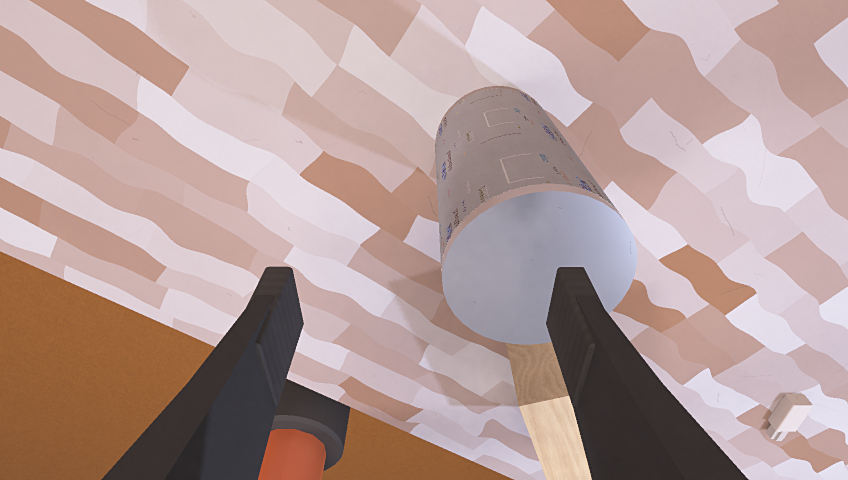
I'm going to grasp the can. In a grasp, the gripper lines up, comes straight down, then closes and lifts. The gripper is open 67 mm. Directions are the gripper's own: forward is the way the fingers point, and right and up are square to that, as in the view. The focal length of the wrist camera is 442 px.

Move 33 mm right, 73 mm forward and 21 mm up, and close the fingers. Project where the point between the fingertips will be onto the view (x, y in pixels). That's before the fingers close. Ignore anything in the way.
[512, 127]

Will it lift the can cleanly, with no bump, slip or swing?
No

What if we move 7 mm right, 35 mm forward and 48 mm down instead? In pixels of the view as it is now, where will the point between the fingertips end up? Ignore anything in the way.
[442, 330]

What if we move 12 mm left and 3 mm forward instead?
[381, 288]

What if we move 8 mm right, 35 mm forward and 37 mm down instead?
[446, 311]

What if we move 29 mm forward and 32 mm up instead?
[424, 140]
